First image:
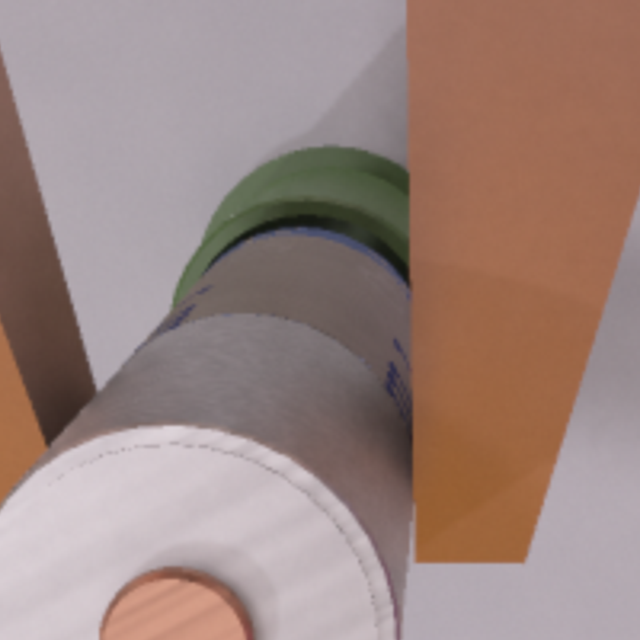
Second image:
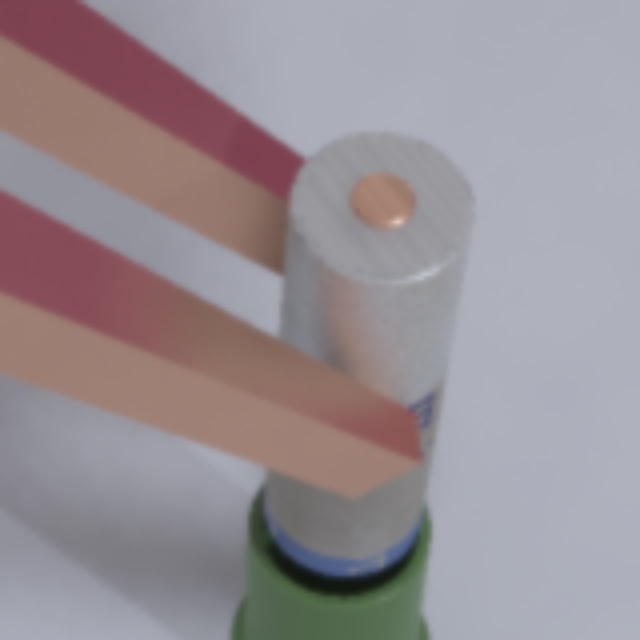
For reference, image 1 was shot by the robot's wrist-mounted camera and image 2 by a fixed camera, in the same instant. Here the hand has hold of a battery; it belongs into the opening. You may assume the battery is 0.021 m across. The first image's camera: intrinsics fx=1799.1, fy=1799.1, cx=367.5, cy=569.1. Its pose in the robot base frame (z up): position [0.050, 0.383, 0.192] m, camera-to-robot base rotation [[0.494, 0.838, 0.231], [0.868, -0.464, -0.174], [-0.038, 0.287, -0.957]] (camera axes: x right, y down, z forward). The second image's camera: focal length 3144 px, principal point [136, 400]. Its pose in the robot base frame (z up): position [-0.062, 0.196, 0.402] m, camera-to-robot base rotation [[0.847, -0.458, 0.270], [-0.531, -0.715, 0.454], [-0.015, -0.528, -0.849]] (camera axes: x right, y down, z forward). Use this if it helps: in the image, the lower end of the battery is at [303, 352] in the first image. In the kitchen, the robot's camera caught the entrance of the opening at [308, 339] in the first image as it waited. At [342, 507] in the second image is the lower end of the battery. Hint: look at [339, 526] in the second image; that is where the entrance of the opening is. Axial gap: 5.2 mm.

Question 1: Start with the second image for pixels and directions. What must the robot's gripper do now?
It's lined up and straight, so guide it straight in.

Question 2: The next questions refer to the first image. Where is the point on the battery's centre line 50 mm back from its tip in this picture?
[230, 519]

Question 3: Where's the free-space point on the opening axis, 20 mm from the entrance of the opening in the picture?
[290, 382]

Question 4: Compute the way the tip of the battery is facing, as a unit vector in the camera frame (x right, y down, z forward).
[0.05, -0.31, 0.95]

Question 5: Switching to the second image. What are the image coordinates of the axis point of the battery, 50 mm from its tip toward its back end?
[369, 300]

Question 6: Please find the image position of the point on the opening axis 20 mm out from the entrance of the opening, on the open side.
[345, 449]

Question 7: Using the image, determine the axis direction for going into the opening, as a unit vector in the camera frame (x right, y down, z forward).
[0.02, 0.53, 0.85]

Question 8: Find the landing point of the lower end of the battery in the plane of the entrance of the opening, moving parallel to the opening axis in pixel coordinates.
[341, 526]

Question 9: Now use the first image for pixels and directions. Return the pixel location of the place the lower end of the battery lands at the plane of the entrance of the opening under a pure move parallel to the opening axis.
[307, 342]
